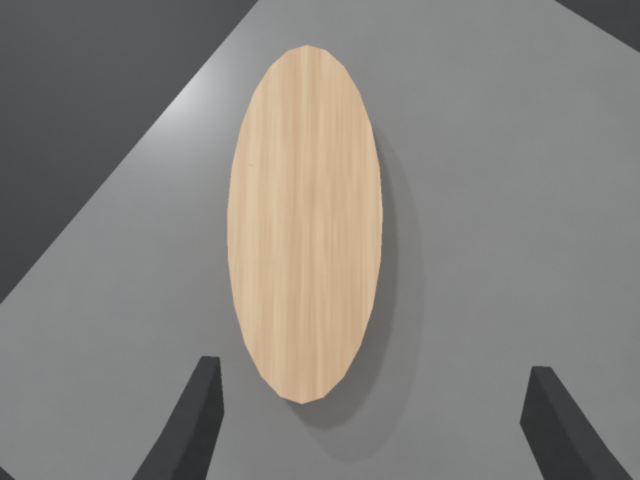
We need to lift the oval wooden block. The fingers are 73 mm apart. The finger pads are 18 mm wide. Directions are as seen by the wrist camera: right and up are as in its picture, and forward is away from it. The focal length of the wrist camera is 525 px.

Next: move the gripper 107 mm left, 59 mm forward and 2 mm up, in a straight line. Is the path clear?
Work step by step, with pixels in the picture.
Path of the gripper's tip: [372, 391] to [53, 337]
Height above the table: 84 mm to 29 mm
Nothing is in the way.
Answer: Yes.

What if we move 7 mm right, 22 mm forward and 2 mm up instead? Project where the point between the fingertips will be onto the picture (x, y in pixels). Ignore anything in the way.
[391, 361]

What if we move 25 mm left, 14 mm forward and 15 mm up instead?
[274, 320]
